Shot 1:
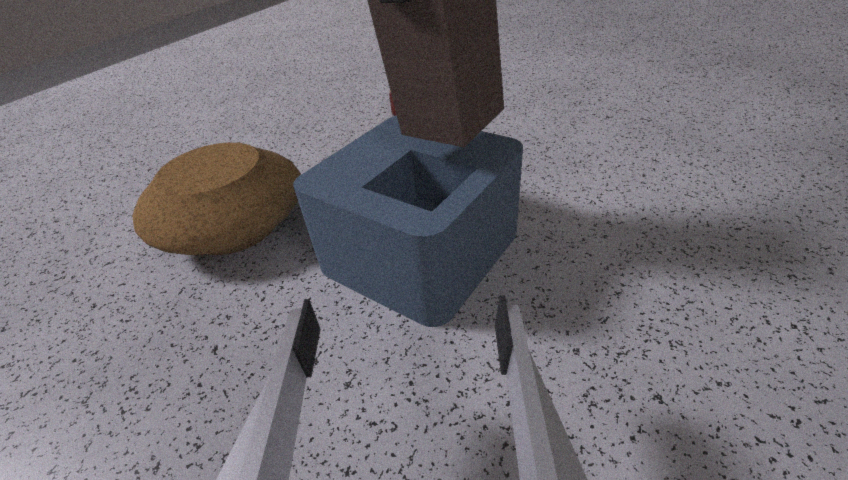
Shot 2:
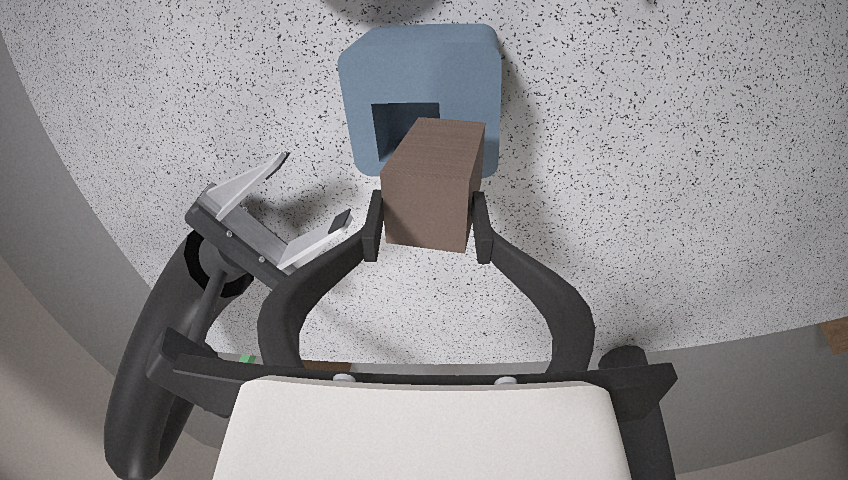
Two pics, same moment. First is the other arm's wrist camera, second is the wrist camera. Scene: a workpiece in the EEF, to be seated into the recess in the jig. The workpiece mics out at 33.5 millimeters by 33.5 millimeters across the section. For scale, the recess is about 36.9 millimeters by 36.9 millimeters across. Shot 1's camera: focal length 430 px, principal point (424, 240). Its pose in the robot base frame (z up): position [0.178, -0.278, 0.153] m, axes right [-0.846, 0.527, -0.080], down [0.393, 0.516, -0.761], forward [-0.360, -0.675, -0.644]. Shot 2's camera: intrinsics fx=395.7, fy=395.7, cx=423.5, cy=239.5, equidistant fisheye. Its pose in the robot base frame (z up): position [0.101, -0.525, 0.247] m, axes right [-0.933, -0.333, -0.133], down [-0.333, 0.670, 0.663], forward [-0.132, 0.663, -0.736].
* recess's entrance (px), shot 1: (420, 177)
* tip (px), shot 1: (452, 122)
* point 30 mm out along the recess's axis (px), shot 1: (413, 112)
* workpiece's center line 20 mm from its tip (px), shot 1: (445, 78)
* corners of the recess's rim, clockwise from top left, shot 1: (361, 187), (411, 149), (478, 168), (431, 211)
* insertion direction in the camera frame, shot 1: [0.08, 0.76, 0.64]
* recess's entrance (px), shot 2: (407, 133)
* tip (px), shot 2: (451, 149)
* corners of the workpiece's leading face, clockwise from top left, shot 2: (418, 117), (485, 122), (481, 181), (419, 175)
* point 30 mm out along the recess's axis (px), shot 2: (397, 160)
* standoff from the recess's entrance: 15 mm
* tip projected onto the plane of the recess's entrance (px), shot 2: (453, 136)
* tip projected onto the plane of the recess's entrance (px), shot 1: (454, 152)
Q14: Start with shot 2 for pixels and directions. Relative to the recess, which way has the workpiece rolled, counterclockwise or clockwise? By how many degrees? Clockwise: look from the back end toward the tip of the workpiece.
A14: 2.2° clockwise
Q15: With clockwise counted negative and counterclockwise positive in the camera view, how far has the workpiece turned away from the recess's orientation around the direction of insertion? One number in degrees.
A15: -2.2°
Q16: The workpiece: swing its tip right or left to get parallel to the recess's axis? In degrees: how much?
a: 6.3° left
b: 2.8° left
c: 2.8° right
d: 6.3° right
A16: a
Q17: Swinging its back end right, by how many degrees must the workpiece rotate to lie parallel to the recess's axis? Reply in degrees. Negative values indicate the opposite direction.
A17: 6.3
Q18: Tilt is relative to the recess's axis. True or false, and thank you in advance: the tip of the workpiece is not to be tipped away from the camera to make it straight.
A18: True
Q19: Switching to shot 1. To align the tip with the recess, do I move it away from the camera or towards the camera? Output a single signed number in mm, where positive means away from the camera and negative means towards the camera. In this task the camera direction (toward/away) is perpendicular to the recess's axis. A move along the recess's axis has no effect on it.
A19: -20
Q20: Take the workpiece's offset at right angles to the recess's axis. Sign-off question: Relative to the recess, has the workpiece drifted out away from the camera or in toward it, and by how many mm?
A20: Out away from the camera, 20 mm
